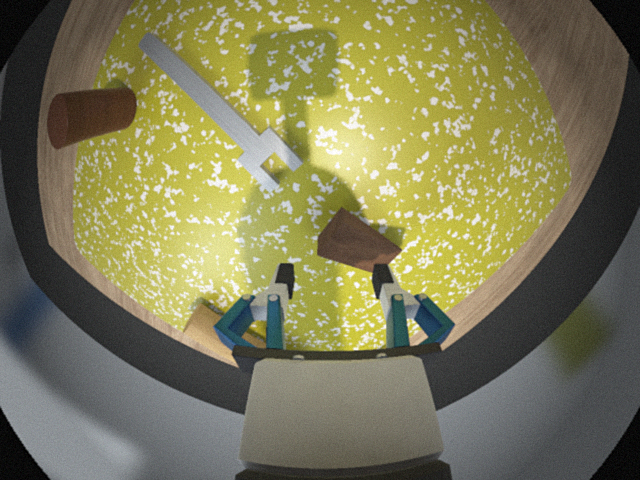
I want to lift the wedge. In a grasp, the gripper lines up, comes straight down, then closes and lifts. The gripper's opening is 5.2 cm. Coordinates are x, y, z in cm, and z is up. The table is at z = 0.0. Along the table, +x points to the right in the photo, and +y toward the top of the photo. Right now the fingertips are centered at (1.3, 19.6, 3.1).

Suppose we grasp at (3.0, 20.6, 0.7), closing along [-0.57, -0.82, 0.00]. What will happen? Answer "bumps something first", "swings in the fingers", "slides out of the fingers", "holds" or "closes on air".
holds
